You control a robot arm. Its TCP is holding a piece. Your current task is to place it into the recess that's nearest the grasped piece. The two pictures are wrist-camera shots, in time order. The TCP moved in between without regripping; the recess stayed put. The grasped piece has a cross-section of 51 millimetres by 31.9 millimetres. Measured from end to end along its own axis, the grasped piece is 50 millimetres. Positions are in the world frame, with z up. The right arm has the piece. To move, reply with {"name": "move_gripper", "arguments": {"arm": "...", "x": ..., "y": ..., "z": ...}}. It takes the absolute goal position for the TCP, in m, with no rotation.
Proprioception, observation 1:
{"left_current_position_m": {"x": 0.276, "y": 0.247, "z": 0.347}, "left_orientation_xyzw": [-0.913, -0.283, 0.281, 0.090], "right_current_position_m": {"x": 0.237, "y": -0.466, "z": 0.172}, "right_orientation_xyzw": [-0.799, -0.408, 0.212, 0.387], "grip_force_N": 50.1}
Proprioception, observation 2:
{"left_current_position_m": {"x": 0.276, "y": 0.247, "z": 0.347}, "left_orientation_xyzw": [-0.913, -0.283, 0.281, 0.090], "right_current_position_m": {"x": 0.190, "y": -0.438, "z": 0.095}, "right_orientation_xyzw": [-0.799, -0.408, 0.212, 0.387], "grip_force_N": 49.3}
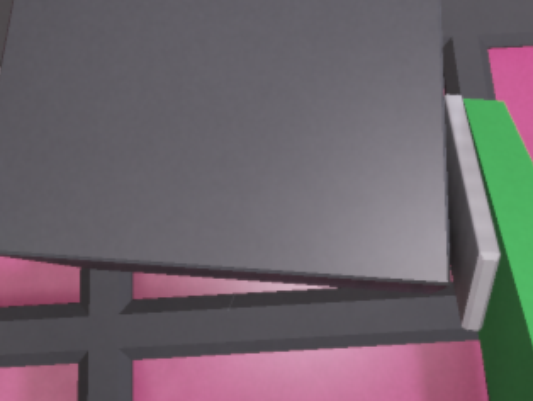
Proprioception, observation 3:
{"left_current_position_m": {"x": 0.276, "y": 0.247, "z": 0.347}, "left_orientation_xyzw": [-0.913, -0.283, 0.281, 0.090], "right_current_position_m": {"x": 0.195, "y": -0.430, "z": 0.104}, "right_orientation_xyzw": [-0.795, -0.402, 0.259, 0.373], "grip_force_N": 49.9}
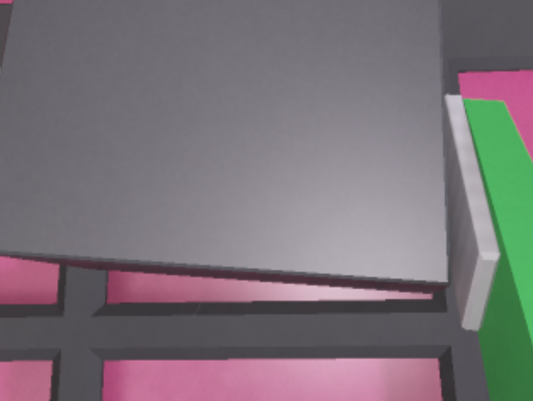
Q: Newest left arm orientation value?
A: [-0.913, -0.283, 0.281, 0.090]

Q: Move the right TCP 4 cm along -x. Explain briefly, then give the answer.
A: Now at {"x": 0.195, "y": -0.430, "z": 0.104}
Move by {"x": -0.040, "y": 0.000, "z": 0.000}
x: 0.195 - 0.040 = 0.155
y: -0.430 + 0.000 = -0.430
z: 0.104 + 0.000 = 0.104
Final answer: {"name": "move_gripper", "arguments": {"arm": "right", "x": 0.155, "y": -0.430, "z": 0.104}}
